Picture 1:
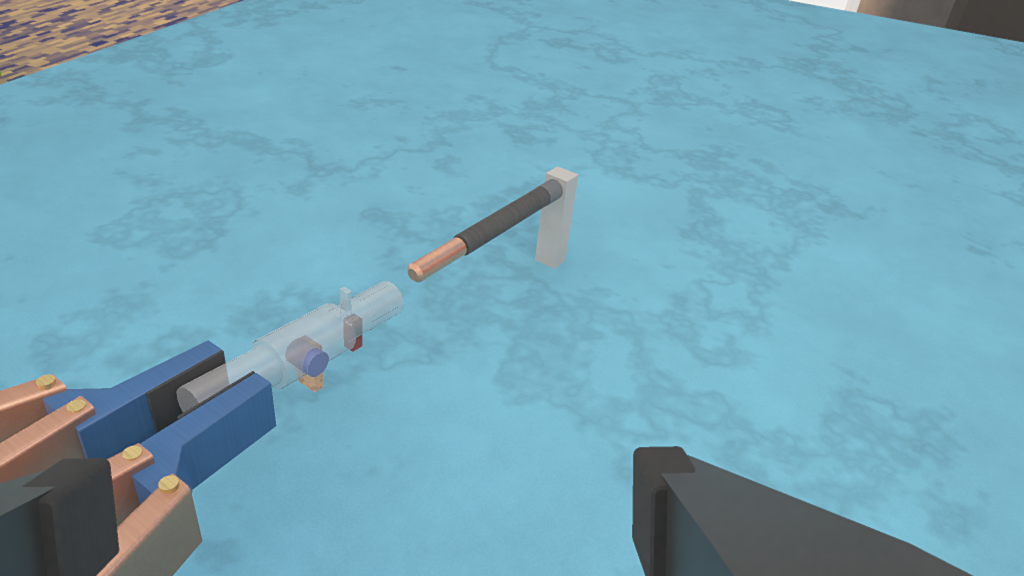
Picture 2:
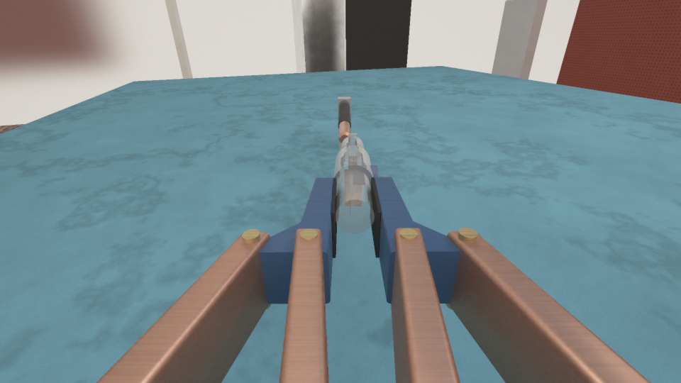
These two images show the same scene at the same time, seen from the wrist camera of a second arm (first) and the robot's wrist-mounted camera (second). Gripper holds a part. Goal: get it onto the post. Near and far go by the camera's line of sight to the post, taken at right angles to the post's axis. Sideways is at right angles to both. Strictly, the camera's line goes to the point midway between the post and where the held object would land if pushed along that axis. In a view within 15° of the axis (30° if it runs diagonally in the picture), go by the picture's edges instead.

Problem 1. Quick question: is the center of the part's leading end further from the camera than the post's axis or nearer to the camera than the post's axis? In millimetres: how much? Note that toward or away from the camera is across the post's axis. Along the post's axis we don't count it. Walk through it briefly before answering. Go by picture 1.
Picture 1: leading end at [391, 297], post at [412, 274]
Picture 2: leading end at [352, 146], post at [344, 138]
Let g be the gap along the axis, d the offset away from picture 1's camera, and s the offset downward in picture 1
s ≈ 3.1 mm
In picture 1 it looks 11.0 mm out along the axis: 0.79 g + 0.62 d = 11.0
In picture 2 it looks 4.4 mm across the axis (right is positive): -0.69 d + 0.72 s = 4.4
Solving: g = 16.4 mm, d = -3.1 mm
Final answer: Nearer, 3.1 mm
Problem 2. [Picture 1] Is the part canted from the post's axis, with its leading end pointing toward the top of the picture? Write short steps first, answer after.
Leading end at [391, 297]
50 mm back along its center line: [280, 358]
If it were straight, that would be at [282, 364]
The difference has a component of 6.4 px toward the top of the picture
At about 3.14 px/mm, that's 6.4 / 3.14 = 2.0 mm
Its tail end leans asin(2.0 / 50) = 2° that way, so its leading end points toward the bottom of the picture
Final answer: No
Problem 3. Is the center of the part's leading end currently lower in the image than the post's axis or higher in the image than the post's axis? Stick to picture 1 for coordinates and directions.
Lower
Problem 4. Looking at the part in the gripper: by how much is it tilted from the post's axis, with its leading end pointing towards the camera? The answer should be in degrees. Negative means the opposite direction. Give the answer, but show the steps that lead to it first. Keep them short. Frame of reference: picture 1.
If it were straight, the part would be seen about 54° from end-on
It's seen about 53° from end-on
Its tail end leans 54 - 53 = 1° nearer to the camera, so its leading end points further from the camera
Final answer: -1
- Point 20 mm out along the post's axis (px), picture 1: [375, 297]
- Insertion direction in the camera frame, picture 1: [0.58, -0.42, 0.70]
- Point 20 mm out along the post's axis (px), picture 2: [344, 149]
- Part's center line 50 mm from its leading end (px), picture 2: [353, 180]
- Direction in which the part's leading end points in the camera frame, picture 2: [0.03, -0.40, 0.91]
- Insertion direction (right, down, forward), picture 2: [0.02, -0.44, 0.90]
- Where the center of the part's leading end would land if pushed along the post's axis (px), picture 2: [351, 138]
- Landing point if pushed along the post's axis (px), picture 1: [421, 278]
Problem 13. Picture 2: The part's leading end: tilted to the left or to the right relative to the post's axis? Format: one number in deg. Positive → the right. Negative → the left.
1
